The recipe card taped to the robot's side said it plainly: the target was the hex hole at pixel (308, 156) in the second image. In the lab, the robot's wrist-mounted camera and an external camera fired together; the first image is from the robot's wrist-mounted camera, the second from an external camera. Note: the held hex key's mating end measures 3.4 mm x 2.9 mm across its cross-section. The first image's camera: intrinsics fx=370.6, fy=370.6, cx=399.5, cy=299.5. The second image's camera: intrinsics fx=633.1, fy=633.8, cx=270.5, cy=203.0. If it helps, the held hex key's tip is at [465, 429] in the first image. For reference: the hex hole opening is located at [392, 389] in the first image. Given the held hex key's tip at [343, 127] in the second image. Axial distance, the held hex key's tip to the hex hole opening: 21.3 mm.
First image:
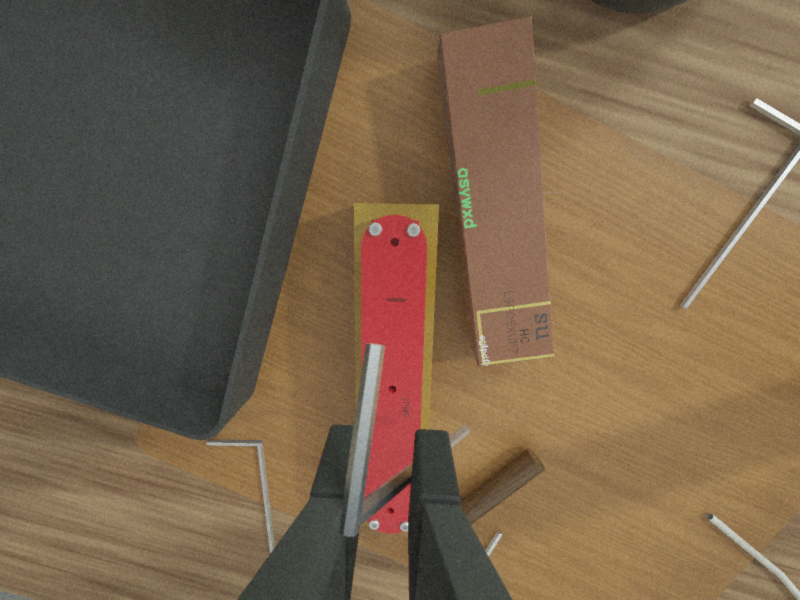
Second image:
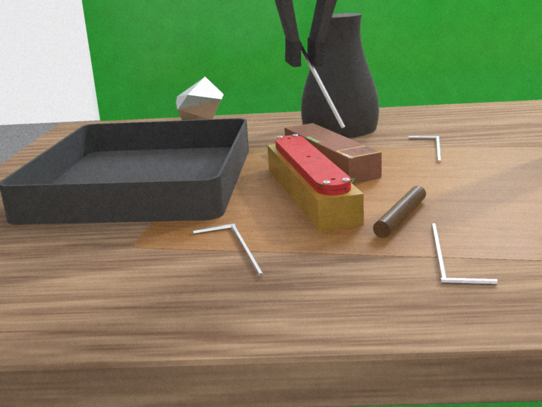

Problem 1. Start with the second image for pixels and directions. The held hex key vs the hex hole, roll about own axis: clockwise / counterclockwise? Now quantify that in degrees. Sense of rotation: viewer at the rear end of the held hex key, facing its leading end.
Unclear from this view: somewhere between 24° clockwise and 8° counterclockwise. I'd look again from closer, or from another side.
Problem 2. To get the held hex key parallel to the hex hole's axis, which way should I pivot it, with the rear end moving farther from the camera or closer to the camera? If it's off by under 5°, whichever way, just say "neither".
closer
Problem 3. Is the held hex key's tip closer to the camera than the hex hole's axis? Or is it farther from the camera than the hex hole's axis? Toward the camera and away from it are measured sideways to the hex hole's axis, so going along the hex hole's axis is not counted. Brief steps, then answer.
The second image: leading end at [343, 127], hex hole at [308, 156]
The first image: leading end at [465, 429], hex hole at [392, 389]
Let g be the gap along the axis, d the offset away from the second image's camera, and s the offset to the right in the second image
s ≈ 28.2 mm
In the second image it looks 21.6 mm out along the axis: 0.96 g + 0.28 d - 0.01 s = 21.6
In the first image it looks 10.0 mm out along the axis: 0.47 g - 0.87 d + 0.16 s = 10.0
Solving: g = 21.3 mm, d = 5.2 mm
=> farther
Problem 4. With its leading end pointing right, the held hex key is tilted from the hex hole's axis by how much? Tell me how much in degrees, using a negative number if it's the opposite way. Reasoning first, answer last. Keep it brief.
Leading end at [343, 127]
50 mm back along its center line: [313, 71]
If it were straight, that would be at [342, 63]
The difference has a component of 28.6 px left
At about 1.29 px/mm, that's 28.6 / 1.29 = 22.2 mm
Its rear end leans asin(22.2 / 50) = 26° that way, so its leading end points right
=> +26
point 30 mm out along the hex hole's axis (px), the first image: [386, 430]
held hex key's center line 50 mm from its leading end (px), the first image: [418, 466]
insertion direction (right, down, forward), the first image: [0.05, -0.24, 0.97]
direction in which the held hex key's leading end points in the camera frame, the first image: [0.39, 0.14, 0.91]
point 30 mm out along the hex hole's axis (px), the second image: [307, 119]
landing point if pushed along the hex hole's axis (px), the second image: [343, 153]
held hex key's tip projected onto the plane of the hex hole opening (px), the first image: [459, 399]
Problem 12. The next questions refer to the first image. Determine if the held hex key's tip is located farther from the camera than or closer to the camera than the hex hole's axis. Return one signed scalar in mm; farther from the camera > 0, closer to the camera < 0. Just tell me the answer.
+5.5
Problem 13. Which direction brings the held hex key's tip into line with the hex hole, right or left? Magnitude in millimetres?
left, 28.1 mm
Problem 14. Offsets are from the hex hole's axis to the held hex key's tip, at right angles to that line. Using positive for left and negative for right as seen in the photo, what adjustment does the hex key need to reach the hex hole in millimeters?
+28.1 mm
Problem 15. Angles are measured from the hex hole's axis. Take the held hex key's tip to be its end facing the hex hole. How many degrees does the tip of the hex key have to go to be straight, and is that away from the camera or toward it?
23°, toward the camera
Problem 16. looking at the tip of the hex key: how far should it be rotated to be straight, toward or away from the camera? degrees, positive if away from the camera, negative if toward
-23°
